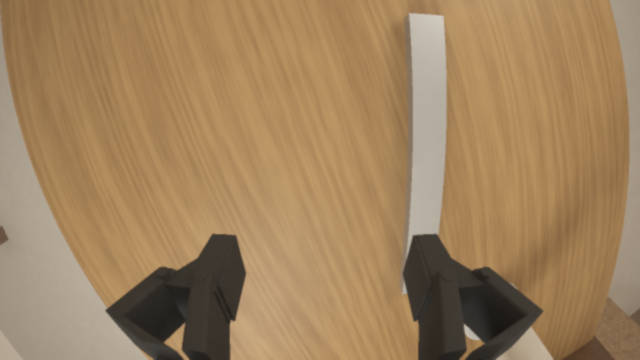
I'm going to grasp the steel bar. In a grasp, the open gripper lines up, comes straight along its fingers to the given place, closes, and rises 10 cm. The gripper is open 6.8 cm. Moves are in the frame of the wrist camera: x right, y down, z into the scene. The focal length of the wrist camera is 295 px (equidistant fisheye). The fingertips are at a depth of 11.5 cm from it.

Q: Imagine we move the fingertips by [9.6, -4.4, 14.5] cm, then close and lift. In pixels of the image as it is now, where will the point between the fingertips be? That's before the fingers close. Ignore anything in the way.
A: [426, 166]

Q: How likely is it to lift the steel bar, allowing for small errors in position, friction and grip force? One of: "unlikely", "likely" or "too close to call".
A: likely

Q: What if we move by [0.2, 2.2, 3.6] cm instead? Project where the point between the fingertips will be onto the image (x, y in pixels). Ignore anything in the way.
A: [328, 279]

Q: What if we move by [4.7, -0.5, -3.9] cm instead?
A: [482, 265]

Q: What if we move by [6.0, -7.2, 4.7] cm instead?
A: [426, 110]

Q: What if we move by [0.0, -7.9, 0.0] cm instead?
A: [324, 64]

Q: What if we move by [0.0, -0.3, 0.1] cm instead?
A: [324, 249]

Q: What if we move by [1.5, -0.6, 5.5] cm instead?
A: [348, 223]

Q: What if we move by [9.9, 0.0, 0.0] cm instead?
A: [528, 244]

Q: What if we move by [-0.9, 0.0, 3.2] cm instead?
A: [304, 241]
